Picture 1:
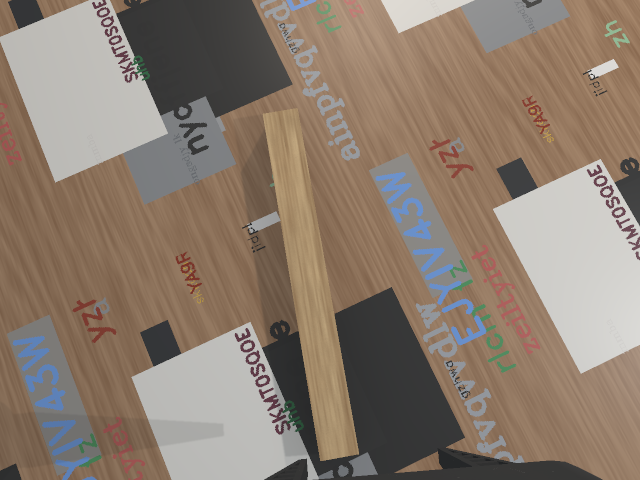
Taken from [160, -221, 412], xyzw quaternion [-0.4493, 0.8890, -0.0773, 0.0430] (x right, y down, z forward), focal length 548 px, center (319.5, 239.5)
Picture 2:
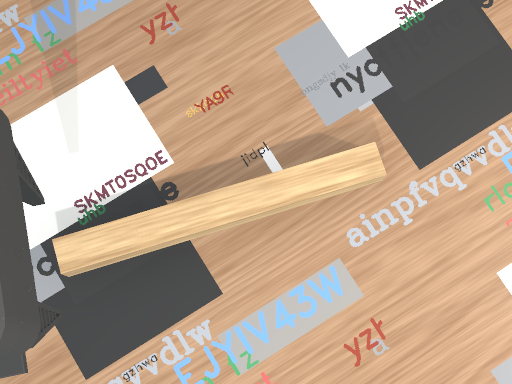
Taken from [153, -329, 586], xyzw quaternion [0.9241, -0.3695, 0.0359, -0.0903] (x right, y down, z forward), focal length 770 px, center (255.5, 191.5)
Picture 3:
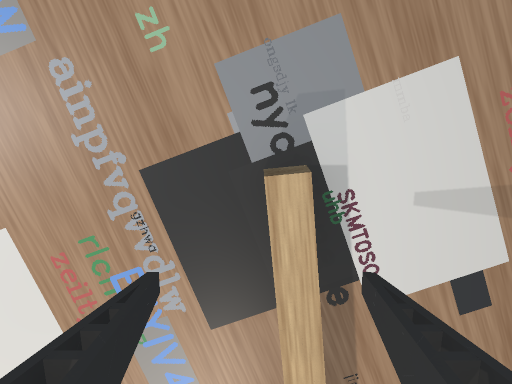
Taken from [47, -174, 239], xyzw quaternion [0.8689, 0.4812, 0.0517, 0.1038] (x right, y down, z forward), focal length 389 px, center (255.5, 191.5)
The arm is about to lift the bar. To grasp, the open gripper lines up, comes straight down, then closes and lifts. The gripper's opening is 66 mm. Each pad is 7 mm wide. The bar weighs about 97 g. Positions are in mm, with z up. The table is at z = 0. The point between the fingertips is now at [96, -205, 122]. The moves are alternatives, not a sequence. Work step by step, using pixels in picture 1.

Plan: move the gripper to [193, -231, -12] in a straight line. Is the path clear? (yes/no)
Path of the gripper's tip: [372, 461] to [308, 295]
Height above the table: 122 mm to -12 mm
After 152 mm, a finger hits the table at [263, 304].
Answer: no

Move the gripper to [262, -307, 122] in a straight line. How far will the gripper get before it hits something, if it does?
Path of the gripper's tip: [372, 461] to [338, 98]
Height above the table: 122 mm to 122 mm
Nothing is in the way.
Answer: All the way

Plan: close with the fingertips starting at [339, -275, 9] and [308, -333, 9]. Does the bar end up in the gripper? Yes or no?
Open fingertips: [242, 109] and [326, 98]
Their height above the table: 9 mm
Way in: clear.
Between the pads: nothing. They close 8 mm to the side of it.
Answer: No
